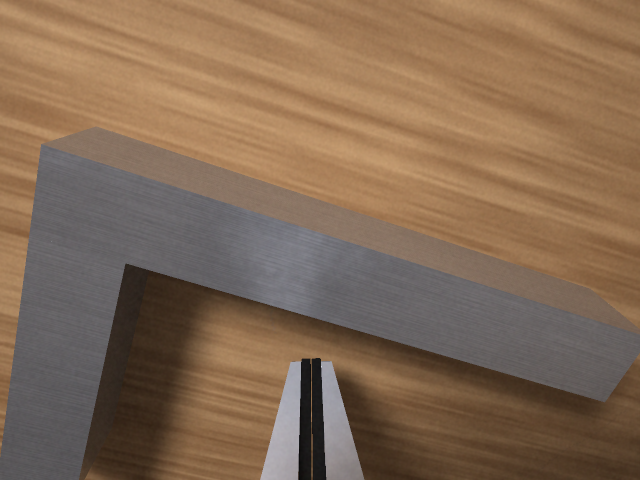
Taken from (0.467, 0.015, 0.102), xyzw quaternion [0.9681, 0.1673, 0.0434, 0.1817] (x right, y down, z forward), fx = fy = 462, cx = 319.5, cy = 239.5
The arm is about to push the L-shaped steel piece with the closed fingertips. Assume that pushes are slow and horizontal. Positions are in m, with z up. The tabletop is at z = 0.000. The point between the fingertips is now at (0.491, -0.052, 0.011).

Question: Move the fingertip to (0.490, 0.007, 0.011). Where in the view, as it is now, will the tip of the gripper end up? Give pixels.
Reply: (406, 140)

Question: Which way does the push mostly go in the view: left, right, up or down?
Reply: up

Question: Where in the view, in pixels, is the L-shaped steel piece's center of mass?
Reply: (256, 296)

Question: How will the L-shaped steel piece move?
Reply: It slides, and turns counterclockwise by about 25° (seen from above).
